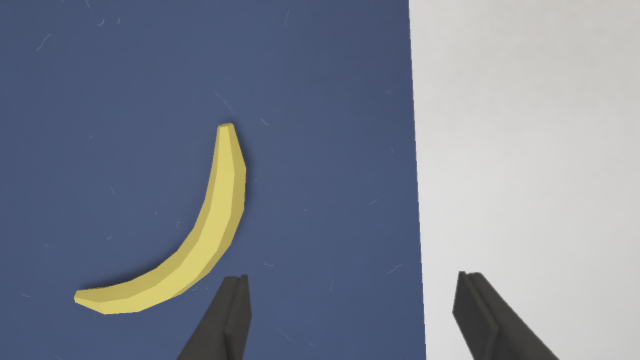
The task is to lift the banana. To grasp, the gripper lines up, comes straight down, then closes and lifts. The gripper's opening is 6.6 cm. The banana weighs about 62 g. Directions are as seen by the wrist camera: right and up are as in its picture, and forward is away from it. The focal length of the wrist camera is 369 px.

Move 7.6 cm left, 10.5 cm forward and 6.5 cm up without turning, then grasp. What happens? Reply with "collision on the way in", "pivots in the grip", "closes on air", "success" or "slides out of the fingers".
success
